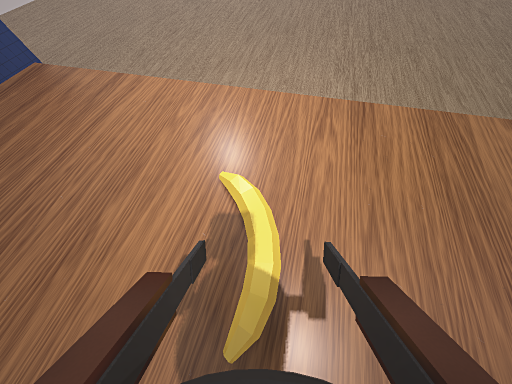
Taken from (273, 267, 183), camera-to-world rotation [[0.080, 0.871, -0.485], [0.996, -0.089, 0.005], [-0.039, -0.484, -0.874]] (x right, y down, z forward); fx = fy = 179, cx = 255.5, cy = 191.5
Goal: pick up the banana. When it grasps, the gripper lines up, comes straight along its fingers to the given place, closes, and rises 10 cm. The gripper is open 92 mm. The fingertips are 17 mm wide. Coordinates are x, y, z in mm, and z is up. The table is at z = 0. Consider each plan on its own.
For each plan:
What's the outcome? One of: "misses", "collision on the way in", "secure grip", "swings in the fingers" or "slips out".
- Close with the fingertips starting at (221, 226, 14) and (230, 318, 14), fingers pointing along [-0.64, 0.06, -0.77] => secure grip
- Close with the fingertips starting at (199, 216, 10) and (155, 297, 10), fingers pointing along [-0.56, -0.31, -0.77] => secure grip
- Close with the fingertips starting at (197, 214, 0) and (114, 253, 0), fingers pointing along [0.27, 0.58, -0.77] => collision on the way in
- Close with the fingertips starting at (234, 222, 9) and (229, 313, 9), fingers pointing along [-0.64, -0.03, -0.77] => secure grip
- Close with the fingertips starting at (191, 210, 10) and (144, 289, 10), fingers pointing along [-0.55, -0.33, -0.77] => secure grip
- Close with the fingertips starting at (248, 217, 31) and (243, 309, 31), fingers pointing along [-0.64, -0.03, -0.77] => slips out
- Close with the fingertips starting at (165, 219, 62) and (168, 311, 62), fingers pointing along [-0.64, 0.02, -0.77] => misses
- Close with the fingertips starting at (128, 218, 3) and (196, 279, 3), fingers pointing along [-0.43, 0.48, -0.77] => collision on the way in
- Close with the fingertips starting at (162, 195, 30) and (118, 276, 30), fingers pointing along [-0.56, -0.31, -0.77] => misses
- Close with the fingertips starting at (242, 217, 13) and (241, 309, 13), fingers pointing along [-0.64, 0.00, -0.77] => secure grip
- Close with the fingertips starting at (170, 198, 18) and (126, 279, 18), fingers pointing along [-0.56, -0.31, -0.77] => slips out
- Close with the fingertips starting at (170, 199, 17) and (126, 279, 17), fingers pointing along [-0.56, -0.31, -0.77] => slips out
